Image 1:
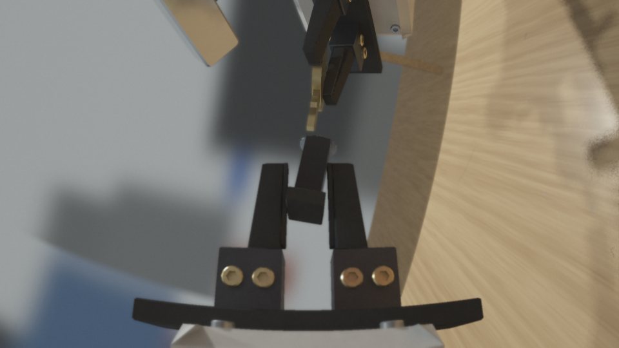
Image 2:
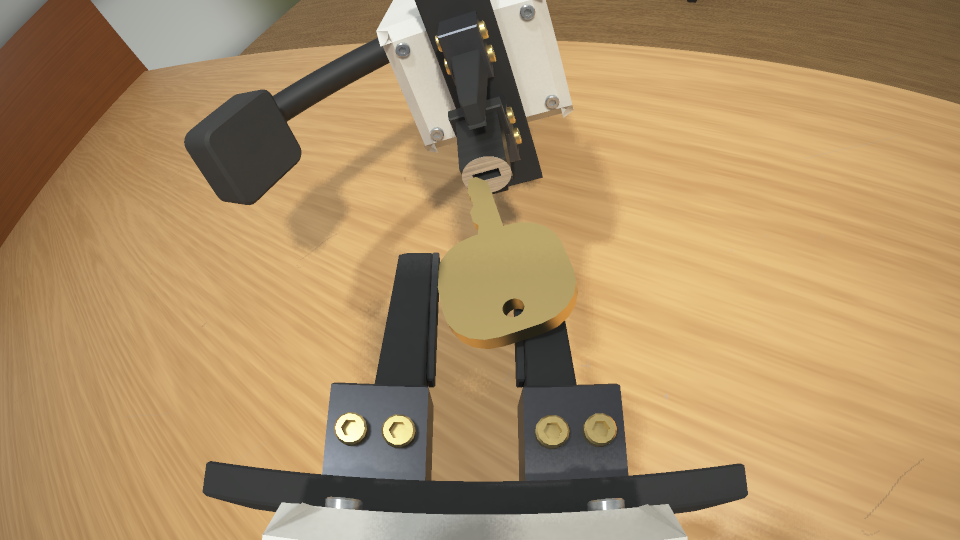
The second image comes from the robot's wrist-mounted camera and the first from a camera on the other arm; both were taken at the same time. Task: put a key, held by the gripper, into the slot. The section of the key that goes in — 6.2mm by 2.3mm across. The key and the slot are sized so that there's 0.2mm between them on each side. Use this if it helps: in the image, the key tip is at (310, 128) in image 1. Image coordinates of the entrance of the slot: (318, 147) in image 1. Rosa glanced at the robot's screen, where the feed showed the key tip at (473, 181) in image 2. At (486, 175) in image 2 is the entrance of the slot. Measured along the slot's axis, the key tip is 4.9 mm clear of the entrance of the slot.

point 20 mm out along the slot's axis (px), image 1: (327, 103)
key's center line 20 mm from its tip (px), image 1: (316, 92)
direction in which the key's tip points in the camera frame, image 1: [-0.13, 0.76, -0.64]
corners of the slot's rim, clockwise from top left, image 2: (472, 174), (498, 167), (501, 175), (475, 182)
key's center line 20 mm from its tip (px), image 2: (492, 240)
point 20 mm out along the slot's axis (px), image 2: (494, 237)
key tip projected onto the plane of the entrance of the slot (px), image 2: (471, 167)
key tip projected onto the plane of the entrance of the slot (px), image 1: (307, 140)
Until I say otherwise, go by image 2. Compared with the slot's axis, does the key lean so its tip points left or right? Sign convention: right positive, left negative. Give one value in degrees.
-8
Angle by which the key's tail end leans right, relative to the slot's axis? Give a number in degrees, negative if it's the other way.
+8
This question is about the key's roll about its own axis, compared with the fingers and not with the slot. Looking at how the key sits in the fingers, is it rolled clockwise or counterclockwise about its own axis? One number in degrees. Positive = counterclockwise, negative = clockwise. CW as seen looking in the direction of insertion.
+15
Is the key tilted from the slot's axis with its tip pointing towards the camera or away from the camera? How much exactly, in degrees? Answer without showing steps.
4° away
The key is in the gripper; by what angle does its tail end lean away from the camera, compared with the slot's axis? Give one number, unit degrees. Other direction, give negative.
-4
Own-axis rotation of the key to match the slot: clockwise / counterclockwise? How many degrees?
3° counterclockwise
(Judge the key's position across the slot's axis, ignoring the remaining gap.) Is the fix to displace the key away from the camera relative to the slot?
Yes
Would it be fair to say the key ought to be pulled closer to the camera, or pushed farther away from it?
pushed
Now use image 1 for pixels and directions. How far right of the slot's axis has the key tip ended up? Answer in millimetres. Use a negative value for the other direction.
-3.9
